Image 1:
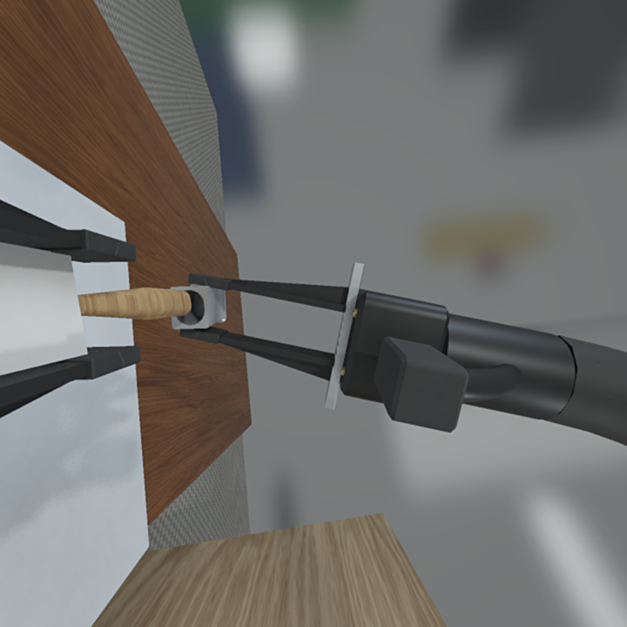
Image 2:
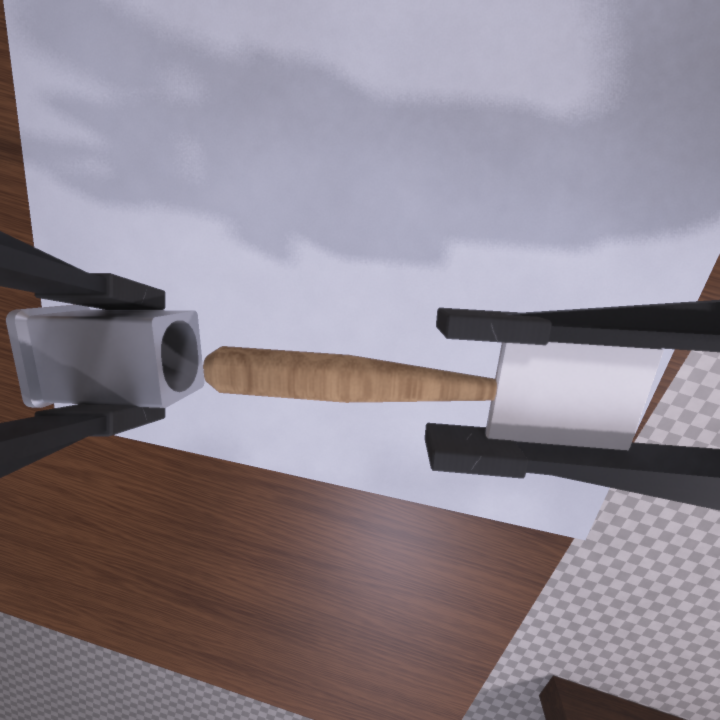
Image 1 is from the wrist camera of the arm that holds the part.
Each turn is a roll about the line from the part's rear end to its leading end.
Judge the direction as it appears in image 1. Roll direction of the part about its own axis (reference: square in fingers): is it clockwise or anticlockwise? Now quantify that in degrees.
7° anticlockwise
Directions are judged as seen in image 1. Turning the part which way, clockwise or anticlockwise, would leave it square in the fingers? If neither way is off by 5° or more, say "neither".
Clockwise
